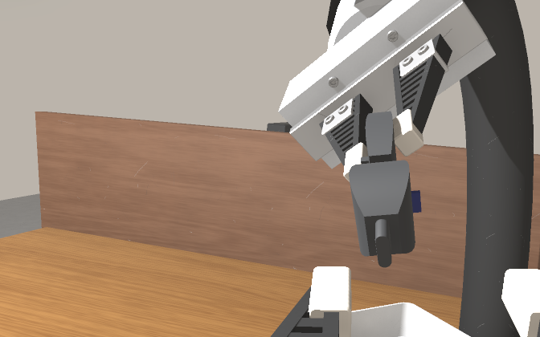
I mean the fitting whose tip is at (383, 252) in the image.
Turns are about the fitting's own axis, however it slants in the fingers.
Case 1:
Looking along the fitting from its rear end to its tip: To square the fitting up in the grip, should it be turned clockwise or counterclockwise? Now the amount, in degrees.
clockwise, 32°

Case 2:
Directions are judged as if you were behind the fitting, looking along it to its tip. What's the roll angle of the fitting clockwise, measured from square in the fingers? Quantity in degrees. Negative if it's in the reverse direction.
-32
